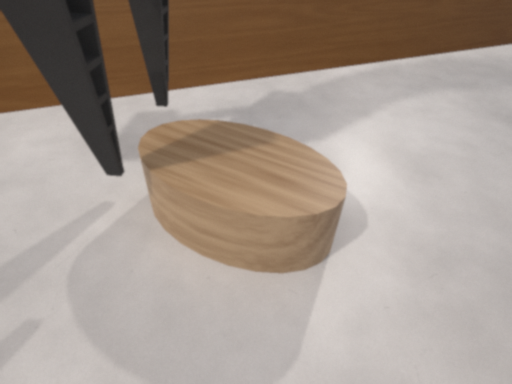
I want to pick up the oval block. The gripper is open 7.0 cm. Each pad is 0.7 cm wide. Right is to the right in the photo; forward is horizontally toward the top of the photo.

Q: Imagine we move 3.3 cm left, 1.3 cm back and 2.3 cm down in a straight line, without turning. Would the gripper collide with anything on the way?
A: No.
